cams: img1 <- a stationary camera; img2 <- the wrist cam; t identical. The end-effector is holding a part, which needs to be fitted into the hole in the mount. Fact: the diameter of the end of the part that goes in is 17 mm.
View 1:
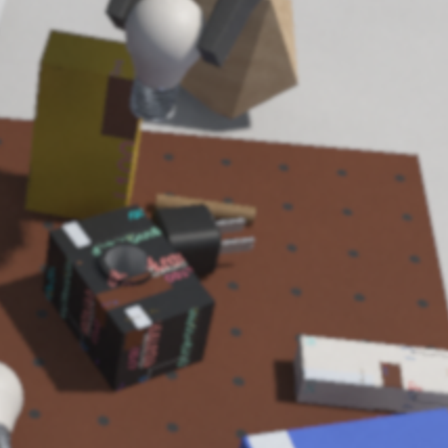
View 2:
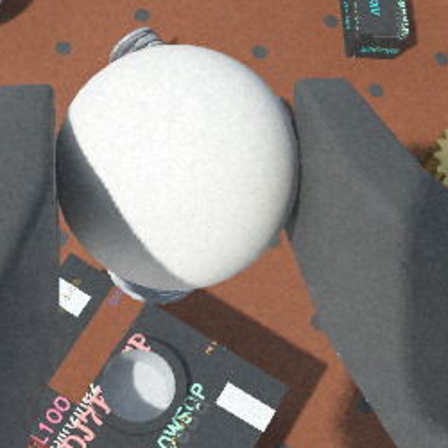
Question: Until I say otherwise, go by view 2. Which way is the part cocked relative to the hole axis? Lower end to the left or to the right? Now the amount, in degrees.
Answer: right, 1 deg
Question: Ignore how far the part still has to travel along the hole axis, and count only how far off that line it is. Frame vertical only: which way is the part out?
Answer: Toward the top
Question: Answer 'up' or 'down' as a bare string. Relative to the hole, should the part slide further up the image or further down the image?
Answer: down
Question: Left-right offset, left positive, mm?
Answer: 2.8 mm
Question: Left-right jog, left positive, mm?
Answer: -2.8 mm
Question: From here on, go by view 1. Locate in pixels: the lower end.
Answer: (152, 108)
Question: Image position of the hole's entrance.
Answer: (127, 260)
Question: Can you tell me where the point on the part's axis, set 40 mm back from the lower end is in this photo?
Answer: (167, 23)
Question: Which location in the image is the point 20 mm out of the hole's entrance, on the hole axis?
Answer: (132, 226)
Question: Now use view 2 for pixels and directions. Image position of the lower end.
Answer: (157, 253)
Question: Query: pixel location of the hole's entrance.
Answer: (137, 385)
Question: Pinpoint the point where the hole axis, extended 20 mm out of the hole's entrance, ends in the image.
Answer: (143, 371)
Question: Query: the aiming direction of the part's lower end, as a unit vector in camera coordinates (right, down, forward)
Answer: [-0.02, 0.38, 0.92]
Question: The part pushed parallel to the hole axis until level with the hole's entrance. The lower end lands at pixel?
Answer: (126, 358)
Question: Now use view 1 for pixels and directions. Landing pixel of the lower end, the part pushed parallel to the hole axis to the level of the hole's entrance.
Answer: (126, 272)
